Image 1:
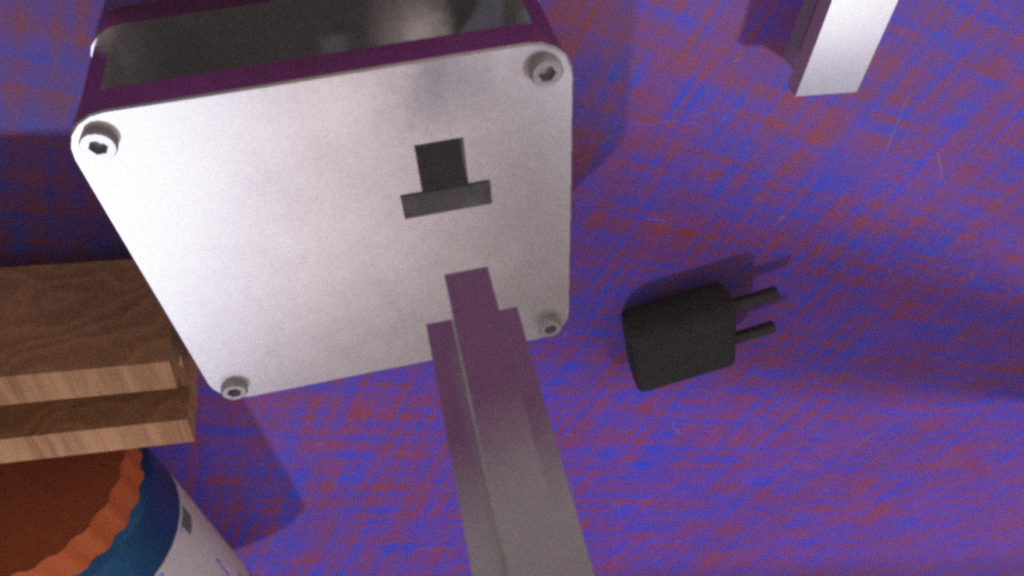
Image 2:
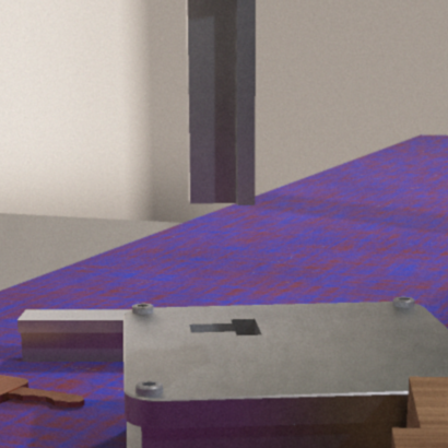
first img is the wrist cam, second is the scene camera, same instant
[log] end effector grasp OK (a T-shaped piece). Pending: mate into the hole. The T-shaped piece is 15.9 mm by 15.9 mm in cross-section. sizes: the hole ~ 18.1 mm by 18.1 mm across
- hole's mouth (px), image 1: (443, 177)
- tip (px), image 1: (470, 302)
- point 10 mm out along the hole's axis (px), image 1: (452, 212)
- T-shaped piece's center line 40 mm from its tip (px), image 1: (522, 522)
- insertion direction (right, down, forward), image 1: [-0.21, -0.73, 0.65]
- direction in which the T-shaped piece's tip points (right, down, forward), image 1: [-0.21, -0.73, 0.65]
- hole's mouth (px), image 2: (224, 327)
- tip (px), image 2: (220, 201)
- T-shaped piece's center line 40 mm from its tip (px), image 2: (219, 36)
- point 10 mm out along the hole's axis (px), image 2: (224, 290)
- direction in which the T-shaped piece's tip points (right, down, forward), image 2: [0.01, 0.95, 0.31]
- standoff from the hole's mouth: 33.2 mm
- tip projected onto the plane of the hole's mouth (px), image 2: (221, 328)
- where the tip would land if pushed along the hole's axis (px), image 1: (439, 175)

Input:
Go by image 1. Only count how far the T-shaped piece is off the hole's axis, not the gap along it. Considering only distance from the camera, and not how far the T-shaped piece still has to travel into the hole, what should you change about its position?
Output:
Move it farther from the camera

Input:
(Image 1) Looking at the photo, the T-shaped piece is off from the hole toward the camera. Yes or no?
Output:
Yes

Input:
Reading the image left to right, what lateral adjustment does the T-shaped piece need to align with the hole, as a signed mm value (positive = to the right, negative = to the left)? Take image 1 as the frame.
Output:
+0.6 mm

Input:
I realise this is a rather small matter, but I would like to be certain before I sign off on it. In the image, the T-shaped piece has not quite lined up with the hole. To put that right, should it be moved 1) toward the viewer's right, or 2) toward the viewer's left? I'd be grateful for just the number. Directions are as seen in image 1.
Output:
1

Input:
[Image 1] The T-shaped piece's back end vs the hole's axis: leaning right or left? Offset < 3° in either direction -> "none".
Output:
none
